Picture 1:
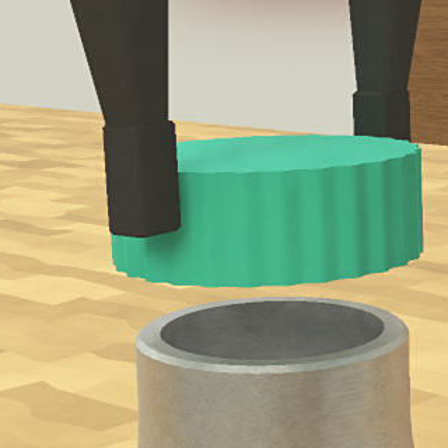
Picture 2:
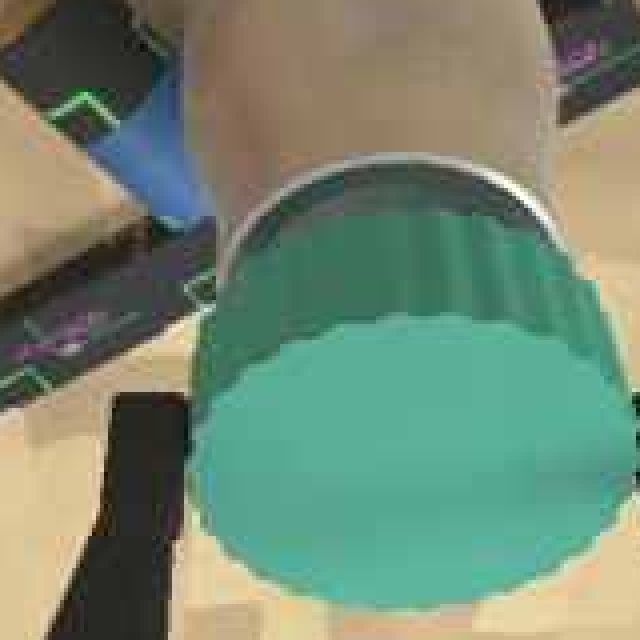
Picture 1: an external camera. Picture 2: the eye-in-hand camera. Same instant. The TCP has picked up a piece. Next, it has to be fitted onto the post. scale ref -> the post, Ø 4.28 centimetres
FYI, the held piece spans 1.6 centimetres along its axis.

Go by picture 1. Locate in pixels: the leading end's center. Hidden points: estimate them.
(269, 254)
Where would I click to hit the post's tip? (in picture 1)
(273, 328)
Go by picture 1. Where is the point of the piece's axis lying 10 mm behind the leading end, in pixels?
(266, 191)
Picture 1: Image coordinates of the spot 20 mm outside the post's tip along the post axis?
(269, 202)
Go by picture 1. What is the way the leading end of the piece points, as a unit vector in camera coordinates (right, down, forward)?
[0.03, 0.98, 0.17]
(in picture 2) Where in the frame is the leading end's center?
(400, 370)
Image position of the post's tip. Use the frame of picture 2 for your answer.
(392, 301)
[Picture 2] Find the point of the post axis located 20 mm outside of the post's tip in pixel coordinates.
(406, 420)
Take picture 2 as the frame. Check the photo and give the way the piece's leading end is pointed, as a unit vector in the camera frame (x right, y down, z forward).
[0.00, -0.66, 0.75]
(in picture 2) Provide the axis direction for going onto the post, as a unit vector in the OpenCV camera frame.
[-0.01, -0.64, 0.77]
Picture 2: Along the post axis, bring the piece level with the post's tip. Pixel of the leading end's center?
(392, 303)
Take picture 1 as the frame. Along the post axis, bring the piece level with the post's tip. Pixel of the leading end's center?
(271, 327)
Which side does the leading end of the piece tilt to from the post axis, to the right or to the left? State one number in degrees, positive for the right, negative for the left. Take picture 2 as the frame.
1
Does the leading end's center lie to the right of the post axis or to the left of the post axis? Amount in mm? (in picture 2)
0.0 mm
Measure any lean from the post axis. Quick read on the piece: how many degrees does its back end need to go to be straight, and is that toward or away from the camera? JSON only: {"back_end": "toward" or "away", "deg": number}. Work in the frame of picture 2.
{"back_end": "toward", "deg": 2}
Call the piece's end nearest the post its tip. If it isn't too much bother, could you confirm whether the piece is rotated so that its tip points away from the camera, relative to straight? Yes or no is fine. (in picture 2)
No
